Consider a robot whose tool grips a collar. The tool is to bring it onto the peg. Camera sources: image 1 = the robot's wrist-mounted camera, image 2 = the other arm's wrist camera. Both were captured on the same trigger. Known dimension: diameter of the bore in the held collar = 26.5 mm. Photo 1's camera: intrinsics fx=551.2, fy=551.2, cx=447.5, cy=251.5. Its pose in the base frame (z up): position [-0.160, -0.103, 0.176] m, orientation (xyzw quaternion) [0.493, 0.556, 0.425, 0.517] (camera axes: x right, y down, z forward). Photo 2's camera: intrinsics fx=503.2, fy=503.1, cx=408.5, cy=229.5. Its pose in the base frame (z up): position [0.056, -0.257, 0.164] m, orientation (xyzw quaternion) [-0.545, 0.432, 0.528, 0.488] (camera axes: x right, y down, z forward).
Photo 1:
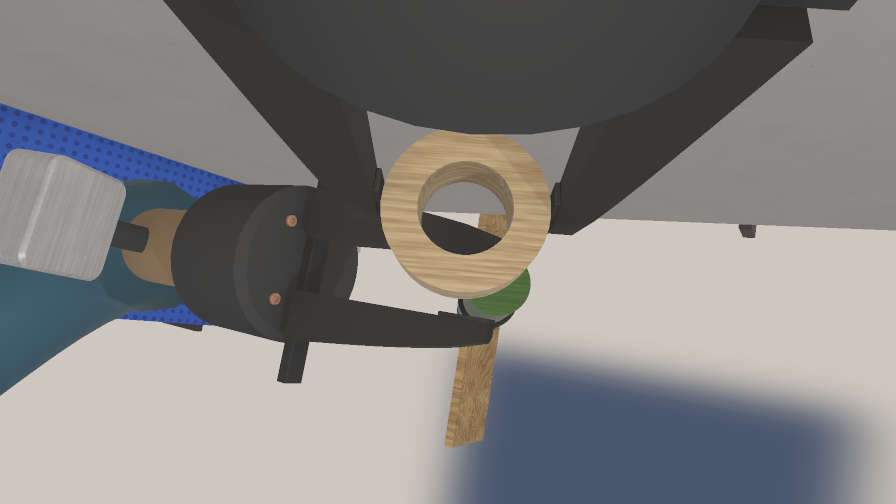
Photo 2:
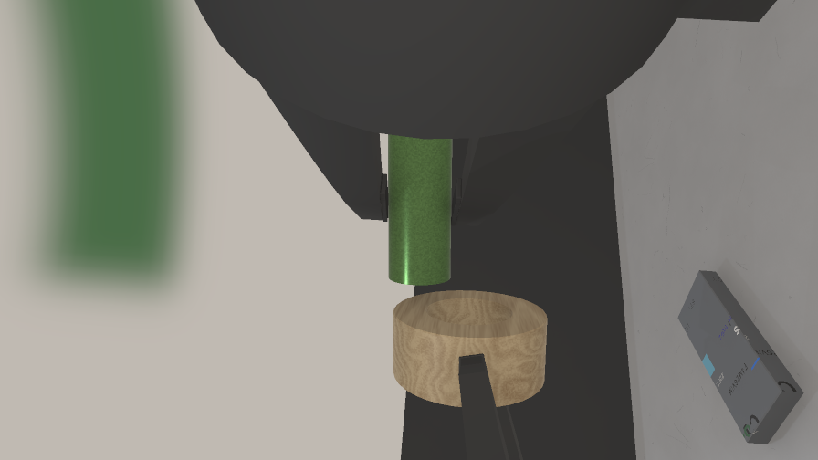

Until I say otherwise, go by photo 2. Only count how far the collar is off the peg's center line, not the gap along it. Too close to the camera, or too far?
Too close.
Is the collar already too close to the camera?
Yes
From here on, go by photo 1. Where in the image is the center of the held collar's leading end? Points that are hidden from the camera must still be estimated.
[464, 223]
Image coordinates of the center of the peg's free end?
[498, 282]
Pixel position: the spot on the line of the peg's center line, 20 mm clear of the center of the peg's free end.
[503, 274]
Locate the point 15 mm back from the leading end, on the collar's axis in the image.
[465, 211]
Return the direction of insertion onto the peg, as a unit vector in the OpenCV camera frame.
[0.01, 0.18, 0.98]
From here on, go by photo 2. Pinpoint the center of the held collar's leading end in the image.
[468, 310]
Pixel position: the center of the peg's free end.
[419, 277]
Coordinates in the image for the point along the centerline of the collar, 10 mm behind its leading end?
[468, 341]
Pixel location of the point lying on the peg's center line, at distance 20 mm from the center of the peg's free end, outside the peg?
[419, 334]
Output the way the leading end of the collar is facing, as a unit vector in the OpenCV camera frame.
[0.00, -0.99, -0.15]
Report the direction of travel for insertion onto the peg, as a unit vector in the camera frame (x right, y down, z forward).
[0.00, -0.99, -0.15]
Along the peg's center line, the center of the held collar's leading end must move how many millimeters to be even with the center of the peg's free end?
7 mm
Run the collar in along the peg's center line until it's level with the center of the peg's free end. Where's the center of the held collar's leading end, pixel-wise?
[469, 288]
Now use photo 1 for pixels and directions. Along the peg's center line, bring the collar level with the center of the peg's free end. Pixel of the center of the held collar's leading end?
[463, 228]
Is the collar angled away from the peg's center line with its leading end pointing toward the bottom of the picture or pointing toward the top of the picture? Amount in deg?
0°
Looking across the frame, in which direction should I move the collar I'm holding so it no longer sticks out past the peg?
To the right.
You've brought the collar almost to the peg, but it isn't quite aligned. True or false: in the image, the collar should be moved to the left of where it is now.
False
